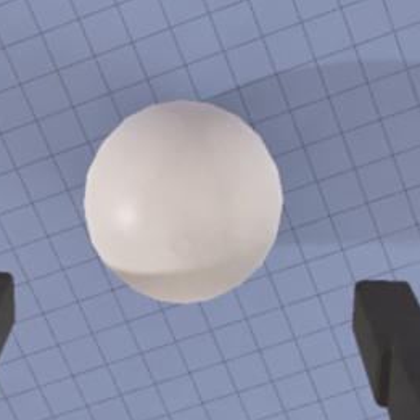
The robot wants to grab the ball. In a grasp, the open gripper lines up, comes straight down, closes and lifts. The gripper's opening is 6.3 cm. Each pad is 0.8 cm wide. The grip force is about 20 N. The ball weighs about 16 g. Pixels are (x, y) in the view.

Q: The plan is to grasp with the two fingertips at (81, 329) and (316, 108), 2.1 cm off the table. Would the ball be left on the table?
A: No.
